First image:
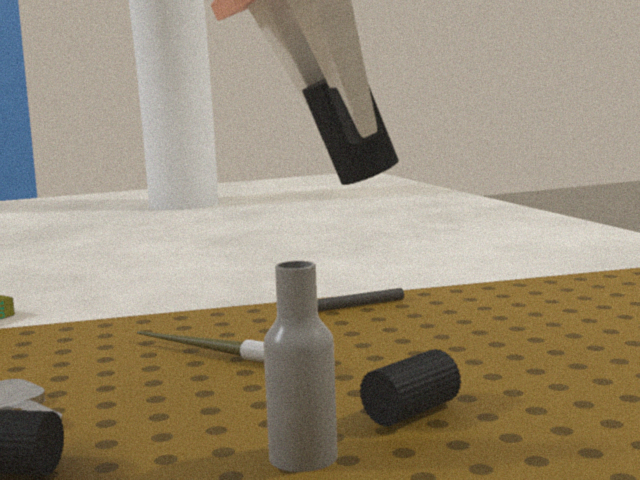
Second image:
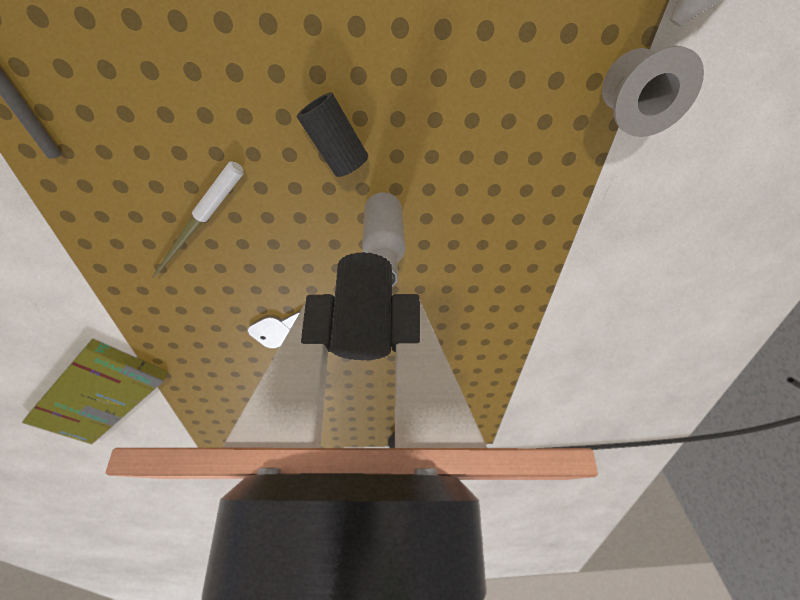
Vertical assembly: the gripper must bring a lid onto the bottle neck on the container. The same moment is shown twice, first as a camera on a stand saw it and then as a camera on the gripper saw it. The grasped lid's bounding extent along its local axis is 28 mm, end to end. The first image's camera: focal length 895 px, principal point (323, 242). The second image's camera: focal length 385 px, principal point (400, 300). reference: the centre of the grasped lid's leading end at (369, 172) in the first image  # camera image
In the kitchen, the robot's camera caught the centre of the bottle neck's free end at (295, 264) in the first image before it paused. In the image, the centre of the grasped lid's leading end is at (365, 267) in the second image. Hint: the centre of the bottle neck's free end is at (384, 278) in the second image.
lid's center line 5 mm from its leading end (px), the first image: (363, 155)
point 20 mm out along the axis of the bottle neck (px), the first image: (292, 190)
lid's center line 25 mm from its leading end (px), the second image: (361, 342)
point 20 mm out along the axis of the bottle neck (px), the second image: (385, 313)
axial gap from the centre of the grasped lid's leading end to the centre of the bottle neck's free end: 22.7 mm
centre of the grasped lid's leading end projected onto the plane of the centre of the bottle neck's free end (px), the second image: (366, 228)
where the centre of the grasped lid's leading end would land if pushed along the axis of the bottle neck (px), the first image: (371, 253)

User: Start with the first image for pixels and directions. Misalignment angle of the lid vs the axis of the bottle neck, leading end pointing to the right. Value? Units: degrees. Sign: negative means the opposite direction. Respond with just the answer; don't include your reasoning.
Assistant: 20.7

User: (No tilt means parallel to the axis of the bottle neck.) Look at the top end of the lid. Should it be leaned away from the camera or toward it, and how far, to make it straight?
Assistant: Away from the camera, 3.4 degrees

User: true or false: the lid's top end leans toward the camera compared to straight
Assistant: true

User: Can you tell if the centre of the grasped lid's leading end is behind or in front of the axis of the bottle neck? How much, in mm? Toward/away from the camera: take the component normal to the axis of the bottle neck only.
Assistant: behind, 11.9 mm

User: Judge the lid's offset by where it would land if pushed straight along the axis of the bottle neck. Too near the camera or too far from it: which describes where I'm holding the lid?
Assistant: Too far from it.
